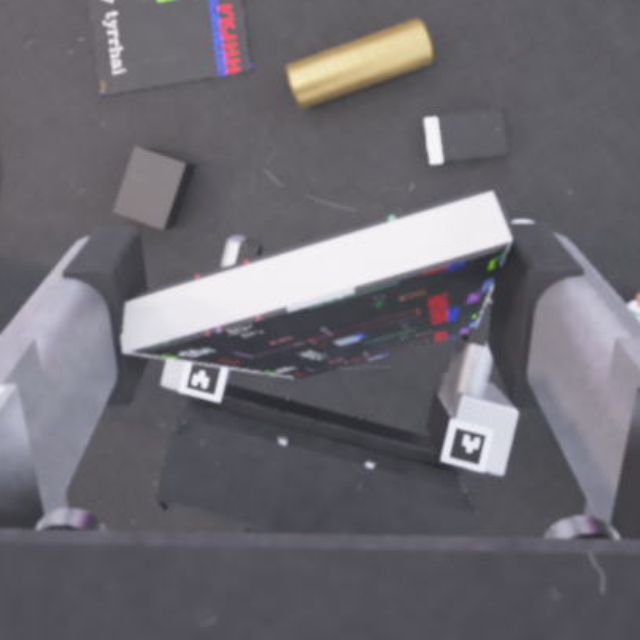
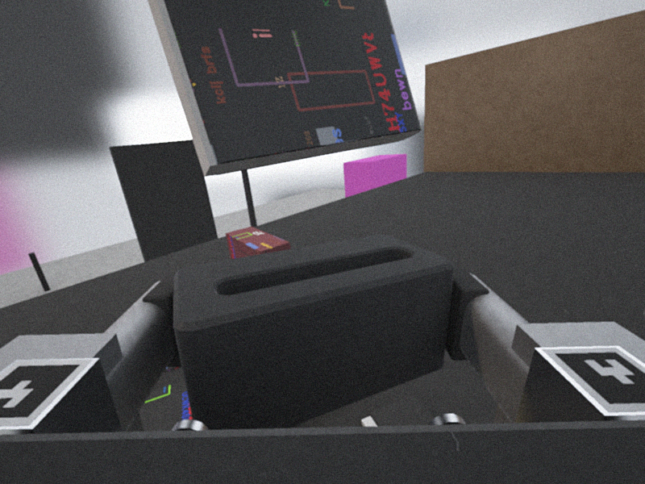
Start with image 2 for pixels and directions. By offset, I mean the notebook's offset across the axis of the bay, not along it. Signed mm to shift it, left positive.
2.4 mm
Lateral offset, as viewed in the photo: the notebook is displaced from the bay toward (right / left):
Right
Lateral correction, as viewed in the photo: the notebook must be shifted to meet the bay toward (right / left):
Left
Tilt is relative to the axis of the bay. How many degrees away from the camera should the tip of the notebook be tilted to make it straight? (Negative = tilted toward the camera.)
14°
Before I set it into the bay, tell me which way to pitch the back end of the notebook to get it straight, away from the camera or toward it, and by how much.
Toward the camera by 14°
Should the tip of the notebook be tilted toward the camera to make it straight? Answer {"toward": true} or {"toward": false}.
{"toward": false}
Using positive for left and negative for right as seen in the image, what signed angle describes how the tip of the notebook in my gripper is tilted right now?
-16°
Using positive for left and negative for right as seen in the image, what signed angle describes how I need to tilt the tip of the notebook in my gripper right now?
16°
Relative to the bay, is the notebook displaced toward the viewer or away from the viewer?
Toward the viewer
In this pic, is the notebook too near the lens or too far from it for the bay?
Too near
